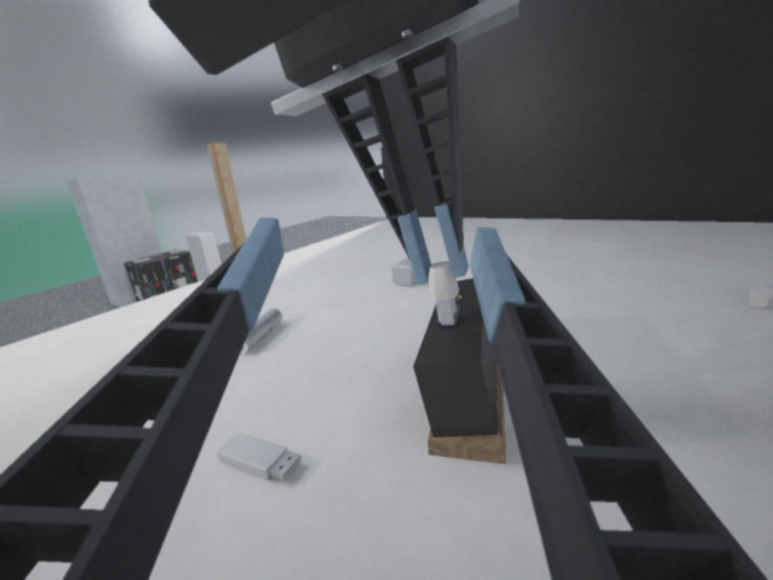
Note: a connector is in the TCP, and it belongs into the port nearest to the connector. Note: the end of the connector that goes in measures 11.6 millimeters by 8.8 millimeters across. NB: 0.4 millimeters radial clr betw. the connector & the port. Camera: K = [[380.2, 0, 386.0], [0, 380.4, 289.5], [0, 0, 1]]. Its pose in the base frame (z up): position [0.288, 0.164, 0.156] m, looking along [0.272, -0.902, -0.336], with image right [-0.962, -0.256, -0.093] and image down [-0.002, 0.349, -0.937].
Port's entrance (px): (450, 323)
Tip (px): (449, 320)
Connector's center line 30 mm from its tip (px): (441, 269)
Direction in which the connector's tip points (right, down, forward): [0.21, 0.93, 0.30]
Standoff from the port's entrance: 1.5 mm
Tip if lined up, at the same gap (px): (449, 321)
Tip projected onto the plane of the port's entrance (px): (450, 322)
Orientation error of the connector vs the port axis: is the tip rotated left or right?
Left
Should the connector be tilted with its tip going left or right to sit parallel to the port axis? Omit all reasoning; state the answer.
Right
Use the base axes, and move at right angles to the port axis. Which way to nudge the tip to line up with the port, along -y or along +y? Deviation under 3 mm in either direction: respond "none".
none
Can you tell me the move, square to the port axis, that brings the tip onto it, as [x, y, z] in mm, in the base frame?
[0.0, 1.1, 0.0]
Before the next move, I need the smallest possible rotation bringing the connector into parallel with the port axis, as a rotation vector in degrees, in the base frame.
[0, 4, 0]
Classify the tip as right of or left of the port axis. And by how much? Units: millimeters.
Right, 0.2 mm
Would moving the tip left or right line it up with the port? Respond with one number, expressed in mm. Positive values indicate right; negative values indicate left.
-0.2
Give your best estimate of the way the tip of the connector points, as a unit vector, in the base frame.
[-0.12, 0.00, -0.99]
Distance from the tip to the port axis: 1.1 mm
